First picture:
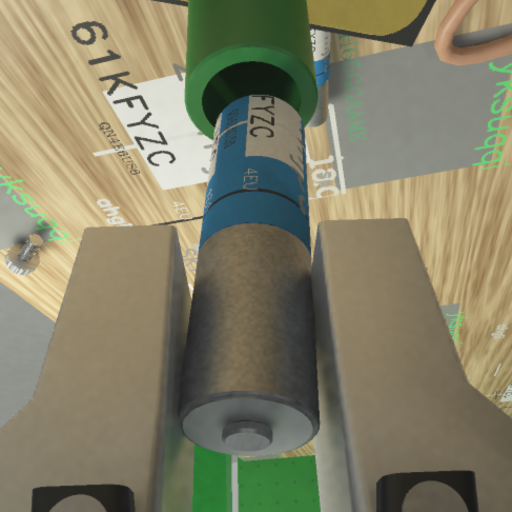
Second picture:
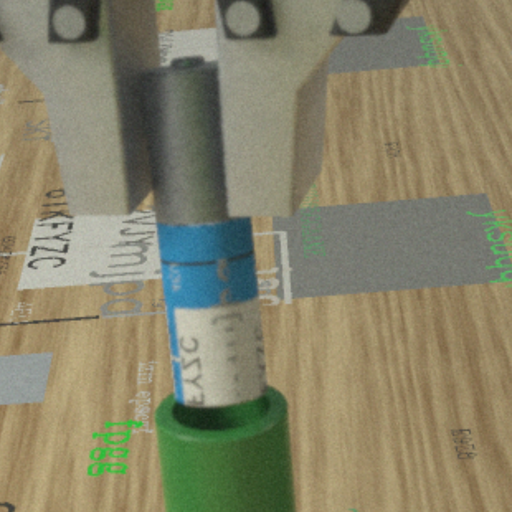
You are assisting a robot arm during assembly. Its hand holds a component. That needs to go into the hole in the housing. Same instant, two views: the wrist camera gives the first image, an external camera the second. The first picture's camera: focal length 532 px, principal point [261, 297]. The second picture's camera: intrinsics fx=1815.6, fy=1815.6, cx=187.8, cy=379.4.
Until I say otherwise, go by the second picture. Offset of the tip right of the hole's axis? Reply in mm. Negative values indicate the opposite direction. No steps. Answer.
0
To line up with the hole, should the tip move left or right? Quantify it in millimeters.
0 mm
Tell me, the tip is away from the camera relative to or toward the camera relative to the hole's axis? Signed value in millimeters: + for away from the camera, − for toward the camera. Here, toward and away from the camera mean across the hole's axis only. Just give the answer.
-3
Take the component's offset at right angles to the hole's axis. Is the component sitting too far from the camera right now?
No
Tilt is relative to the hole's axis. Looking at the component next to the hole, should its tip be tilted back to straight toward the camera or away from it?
Its tip should be tilted back away from the camera.
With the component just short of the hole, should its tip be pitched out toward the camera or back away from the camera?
Back away from the camera
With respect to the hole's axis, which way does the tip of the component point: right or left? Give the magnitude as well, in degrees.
0.3° right
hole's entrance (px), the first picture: [251, 103]
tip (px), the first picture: [259, 135]
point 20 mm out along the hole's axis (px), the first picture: [255, 206]
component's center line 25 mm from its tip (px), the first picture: [255, 248]
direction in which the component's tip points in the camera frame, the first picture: [0.02, -0.78, 0.63]
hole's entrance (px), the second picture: [220, 407]
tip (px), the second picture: [221, 394]
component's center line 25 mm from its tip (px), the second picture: [205, 234]
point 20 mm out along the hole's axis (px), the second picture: [209, 290]
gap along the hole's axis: 4 mm
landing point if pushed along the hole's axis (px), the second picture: [223, 416]
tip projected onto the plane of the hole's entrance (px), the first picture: [258, 117]
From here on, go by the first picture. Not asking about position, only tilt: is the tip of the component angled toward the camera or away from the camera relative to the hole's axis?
away
